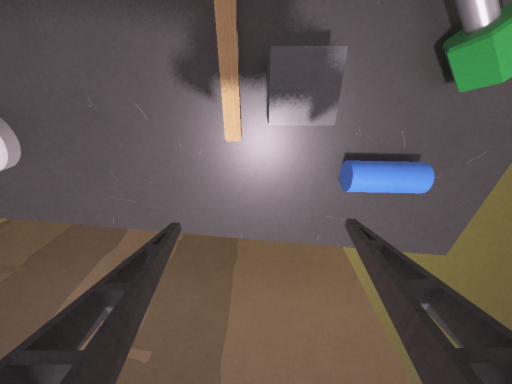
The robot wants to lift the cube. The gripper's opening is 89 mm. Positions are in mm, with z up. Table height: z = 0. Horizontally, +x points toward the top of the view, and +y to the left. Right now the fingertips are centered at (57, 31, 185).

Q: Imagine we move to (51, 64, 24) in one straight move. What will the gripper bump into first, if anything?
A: Nothing

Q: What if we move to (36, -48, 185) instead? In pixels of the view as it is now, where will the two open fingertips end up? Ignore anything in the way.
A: (320, 256) and (475, 253)

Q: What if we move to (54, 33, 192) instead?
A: (173, 238) and (345, 235)

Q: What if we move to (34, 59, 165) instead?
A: (155, 236) and (286, 233)

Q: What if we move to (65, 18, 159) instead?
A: (212, 191) and (353, 187)

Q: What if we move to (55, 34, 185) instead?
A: (176, 228) and (339, 225)

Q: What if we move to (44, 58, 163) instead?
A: (154, 222) and (288, 219)

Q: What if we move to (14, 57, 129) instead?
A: (179, 226) and (281, 224)

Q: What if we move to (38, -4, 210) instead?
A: (242, 292) and (431, 290)
